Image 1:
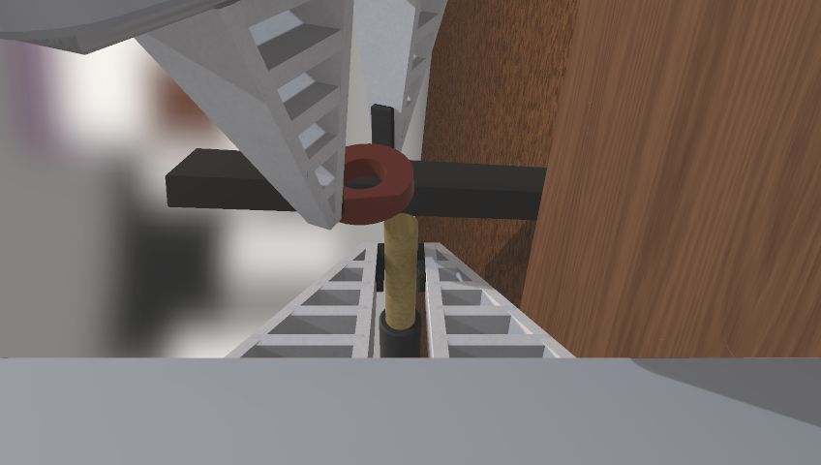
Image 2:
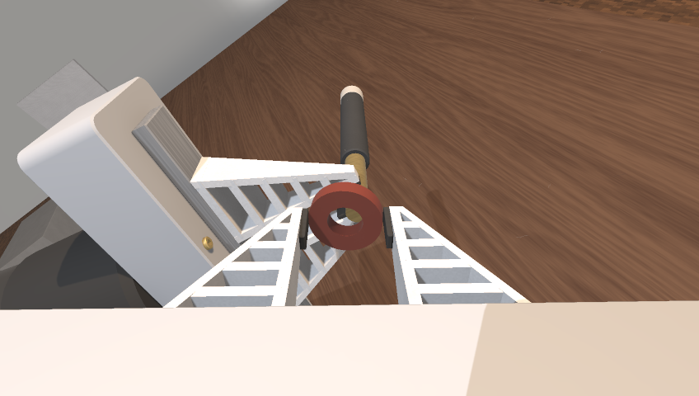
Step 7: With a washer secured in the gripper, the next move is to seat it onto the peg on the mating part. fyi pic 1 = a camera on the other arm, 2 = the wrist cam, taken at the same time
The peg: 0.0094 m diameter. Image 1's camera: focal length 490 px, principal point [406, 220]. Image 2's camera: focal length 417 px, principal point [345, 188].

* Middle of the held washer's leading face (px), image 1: [364, 191]
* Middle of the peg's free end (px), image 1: [401, 223]
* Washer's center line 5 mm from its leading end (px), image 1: [362, 175]
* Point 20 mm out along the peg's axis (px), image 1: [401, 159]
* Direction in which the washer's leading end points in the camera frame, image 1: [0.04, 0.72, 0.70]
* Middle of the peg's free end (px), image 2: [357, 212]
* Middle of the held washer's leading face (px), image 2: [346, 212]
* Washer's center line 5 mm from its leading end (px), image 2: [345, 220]
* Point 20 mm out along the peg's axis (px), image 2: [359, 247]
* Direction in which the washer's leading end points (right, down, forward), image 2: [0.11, -0.55, 0.83]
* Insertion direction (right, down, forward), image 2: [-0.01, -0.55, 0.83]
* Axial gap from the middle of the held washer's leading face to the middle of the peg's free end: 10.8 mm
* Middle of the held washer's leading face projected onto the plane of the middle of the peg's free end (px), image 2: [346, 194]
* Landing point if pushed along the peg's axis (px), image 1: [366, 224]

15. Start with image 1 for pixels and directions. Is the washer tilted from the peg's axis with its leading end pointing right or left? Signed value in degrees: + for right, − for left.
+3

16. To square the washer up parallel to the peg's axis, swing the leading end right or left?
Left

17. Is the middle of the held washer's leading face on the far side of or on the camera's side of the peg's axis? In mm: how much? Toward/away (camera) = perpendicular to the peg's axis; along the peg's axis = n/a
0.0 mm

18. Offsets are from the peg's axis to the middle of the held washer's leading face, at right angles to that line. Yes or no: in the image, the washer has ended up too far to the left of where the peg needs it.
Yes

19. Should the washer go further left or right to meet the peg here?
right

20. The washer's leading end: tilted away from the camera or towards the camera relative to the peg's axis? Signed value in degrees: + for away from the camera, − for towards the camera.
+6

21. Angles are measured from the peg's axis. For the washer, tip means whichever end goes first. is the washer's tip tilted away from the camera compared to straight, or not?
yes
